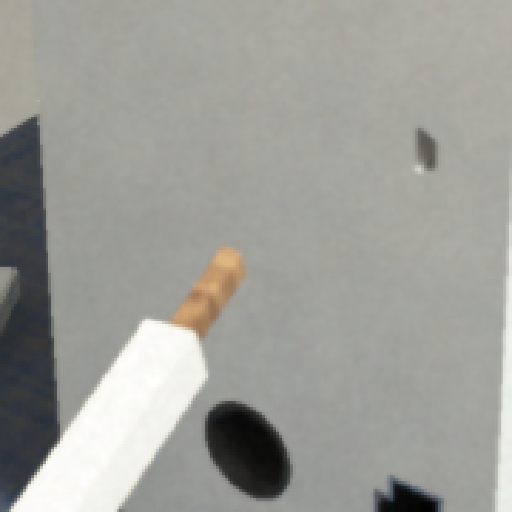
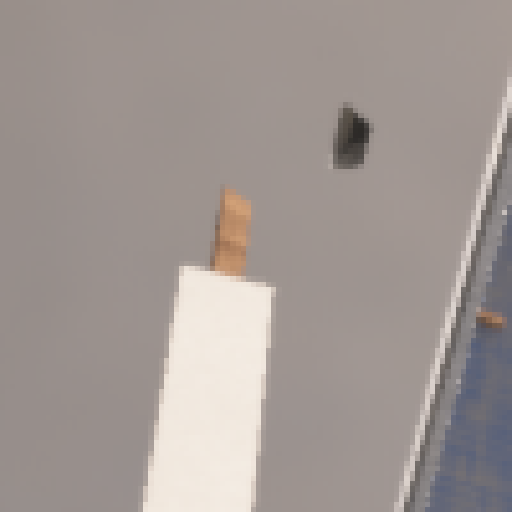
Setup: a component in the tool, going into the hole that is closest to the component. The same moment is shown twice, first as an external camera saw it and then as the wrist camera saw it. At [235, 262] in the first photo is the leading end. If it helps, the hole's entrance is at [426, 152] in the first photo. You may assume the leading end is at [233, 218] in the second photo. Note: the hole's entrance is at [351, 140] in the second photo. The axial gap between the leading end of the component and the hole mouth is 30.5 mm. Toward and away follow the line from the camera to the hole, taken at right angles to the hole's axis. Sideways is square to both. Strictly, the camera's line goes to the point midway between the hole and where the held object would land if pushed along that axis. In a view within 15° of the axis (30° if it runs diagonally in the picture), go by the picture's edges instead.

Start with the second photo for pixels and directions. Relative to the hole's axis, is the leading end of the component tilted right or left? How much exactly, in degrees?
4 deg left
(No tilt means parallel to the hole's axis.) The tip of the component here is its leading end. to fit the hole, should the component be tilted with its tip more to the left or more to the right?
right
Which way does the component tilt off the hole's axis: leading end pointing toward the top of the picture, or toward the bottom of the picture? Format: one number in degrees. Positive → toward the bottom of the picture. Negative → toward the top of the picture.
-18
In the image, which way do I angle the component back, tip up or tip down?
Tip down
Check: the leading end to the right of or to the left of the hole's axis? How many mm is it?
5.0 mm left
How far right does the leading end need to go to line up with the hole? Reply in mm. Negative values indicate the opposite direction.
5.0
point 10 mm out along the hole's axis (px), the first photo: [376, 185]
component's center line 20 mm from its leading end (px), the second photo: [214, 365]
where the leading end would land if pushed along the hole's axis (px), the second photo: [296, 147]
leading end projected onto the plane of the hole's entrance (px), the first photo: [394, 157]
